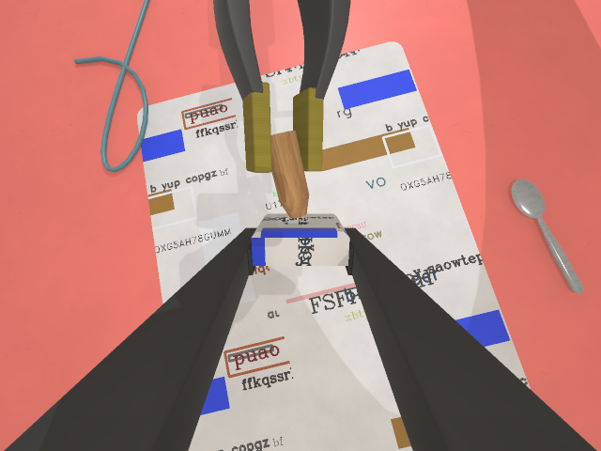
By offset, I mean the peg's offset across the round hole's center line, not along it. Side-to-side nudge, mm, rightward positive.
-1.1 mm
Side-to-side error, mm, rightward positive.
1.1 mm
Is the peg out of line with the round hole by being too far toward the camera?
Yes
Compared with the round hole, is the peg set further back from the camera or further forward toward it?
Further forward
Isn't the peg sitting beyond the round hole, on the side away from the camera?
No
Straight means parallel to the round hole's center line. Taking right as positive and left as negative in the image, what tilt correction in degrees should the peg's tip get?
-13°
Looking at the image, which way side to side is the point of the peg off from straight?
Right
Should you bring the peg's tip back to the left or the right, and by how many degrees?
The left, 13°
